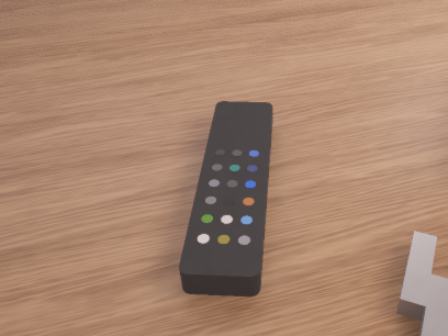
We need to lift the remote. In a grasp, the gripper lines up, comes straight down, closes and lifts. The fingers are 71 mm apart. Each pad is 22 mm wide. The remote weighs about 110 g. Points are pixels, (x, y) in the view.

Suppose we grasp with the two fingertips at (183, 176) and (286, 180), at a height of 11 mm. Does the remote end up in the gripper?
Yes.
